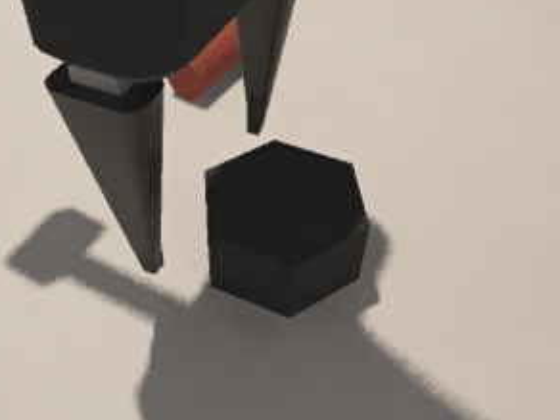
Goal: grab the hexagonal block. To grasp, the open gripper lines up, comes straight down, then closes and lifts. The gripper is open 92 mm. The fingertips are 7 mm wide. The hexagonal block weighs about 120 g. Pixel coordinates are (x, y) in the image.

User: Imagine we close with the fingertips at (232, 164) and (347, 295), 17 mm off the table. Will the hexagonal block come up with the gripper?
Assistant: Yes.
